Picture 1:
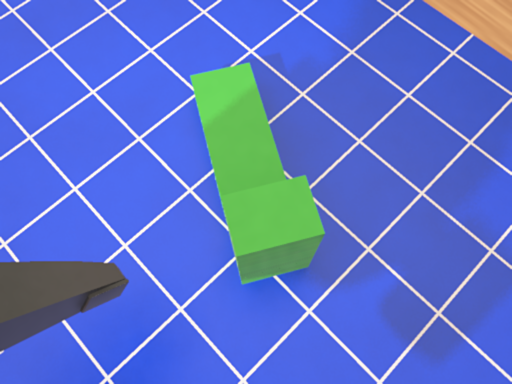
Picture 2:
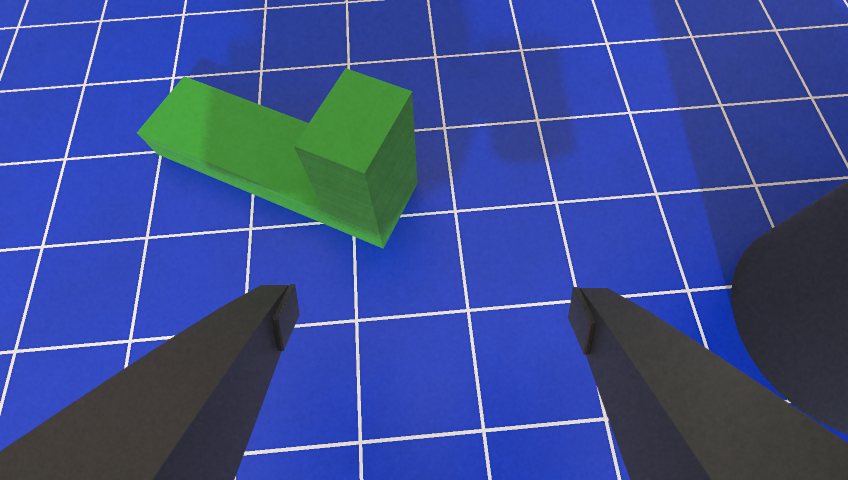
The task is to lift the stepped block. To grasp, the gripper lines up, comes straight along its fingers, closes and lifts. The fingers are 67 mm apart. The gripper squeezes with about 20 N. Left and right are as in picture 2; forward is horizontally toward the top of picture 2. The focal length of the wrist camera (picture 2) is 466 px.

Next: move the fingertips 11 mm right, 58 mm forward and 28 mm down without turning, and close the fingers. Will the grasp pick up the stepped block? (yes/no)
no

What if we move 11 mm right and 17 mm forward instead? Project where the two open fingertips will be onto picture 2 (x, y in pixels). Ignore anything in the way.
(345, 235) and (602, 236)

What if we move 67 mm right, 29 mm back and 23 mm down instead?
(558, 427) and (815, 431)

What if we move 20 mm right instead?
(377, 299) and (651, 301)

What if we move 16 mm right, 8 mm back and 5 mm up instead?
(356, 325) and (648, 328)

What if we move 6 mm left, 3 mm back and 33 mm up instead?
(215, 261) and (587, 264)

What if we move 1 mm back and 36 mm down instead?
(327, 334) and (539, 337)

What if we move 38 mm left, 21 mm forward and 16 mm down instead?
(193, 248) and (418, 249)
